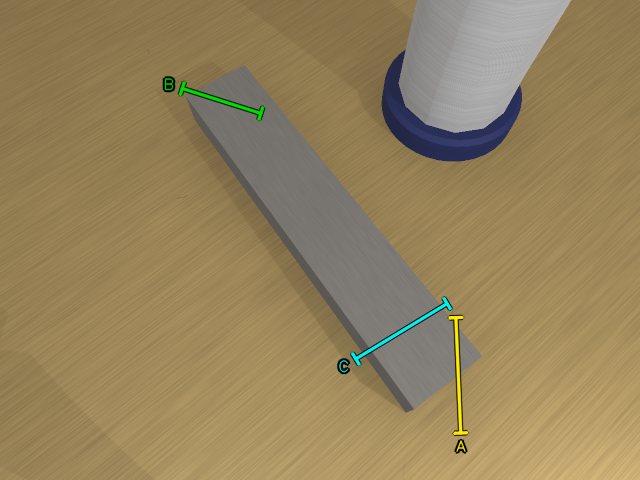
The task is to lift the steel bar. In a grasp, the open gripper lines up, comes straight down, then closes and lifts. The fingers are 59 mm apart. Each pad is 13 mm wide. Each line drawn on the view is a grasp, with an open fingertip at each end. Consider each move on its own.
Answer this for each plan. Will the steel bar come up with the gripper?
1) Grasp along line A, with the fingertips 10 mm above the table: No
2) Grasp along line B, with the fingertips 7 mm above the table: No
